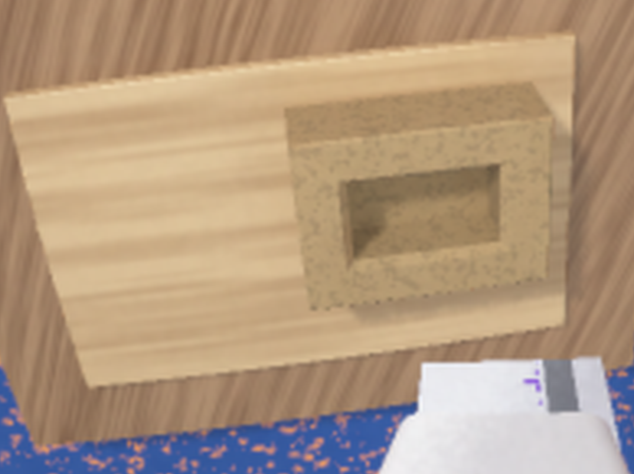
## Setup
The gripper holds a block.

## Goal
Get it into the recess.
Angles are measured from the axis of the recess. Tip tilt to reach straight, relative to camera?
13° toward the camera.

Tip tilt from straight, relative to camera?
13° away from the camera.

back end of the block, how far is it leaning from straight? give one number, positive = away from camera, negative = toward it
-13°

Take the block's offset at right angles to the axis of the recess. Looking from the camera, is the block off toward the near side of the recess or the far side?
Near side

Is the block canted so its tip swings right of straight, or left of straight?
Right

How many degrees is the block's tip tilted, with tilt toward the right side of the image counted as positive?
10°

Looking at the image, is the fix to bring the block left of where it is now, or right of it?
The fix is to bring it left.
